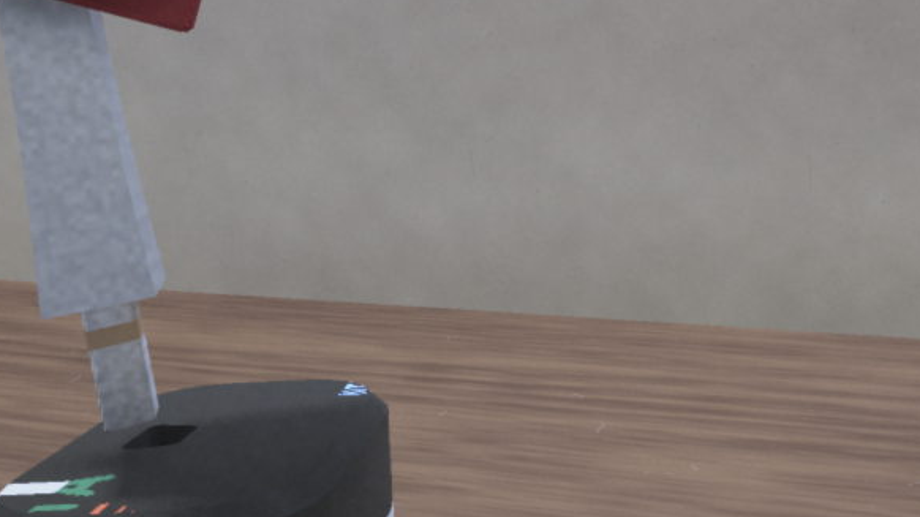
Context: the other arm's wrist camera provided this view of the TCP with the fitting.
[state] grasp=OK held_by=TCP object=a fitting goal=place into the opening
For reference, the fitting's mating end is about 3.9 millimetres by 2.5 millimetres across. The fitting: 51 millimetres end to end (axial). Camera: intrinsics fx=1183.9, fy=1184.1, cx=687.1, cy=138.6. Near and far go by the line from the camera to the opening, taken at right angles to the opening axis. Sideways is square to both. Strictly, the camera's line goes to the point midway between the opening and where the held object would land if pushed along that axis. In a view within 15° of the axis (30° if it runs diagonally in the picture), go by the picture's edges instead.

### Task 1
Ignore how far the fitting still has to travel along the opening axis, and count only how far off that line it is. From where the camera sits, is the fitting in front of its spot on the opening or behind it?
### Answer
in front
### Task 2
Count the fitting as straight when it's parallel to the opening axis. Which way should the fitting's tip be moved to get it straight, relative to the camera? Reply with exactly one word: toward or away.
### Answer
away
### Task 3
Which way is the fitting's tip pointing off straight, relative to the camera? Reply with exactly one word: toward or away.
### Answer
toward
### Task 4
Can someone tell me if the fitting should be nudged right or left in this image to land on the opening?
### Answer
It should be nudged right.
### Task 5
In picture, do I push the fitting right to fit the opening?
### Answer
Yes
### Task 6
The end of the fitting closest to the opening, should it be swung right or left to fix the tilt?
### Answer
It should be swung left.
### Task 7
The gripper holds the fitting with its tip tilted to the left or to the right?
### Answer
The tip is tilted to the right.
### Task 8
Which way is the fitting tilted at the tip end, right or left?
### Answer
Right
